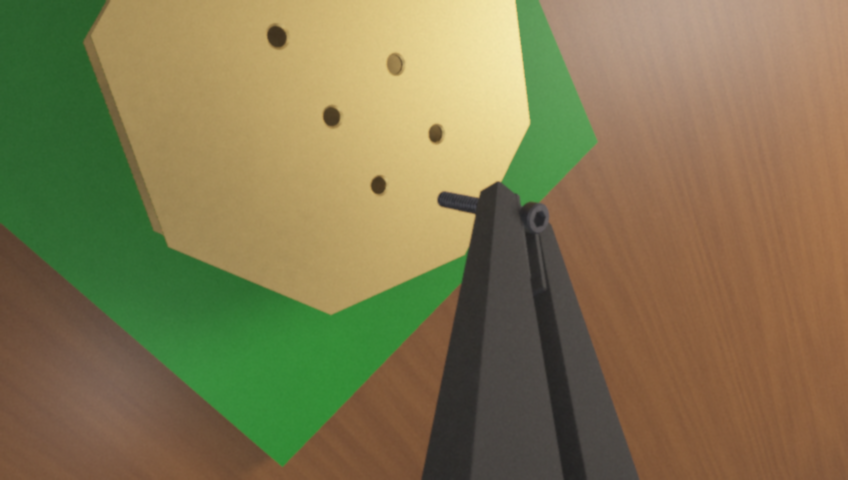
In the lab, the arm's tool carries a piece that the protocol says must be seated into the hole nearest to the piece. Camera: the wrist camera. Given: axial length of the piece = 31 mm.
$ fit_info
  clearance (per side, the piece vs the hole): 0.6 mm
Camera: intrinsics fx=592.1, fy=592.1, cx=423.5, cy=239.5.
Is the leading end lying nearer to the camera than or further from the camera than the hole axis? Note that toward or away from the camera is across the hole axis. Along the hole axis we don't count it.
Nearer
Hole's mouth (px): (379, 185)
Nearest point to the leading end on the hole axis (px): (449, 204)
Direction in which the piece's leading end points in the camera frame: [-0.58, -0.18, 0.79]
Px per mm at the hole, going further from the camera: 3.0
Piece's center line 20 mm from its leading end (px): (500, 210)

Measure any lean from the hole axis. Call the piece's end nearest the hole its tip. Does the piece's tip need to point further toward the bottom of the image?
No

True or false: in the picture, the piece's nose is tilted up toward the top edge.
False
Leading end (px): (442, 199)
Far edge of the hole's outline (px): (387, 187)
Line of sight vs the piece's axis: 38°

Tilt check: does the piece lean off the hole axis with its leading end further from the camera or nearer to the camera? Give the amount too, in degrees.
2° nearer

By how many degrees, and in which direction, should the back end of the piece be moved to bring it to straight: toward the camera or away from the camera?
2°, toward the camera
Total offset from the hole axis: 3 mm
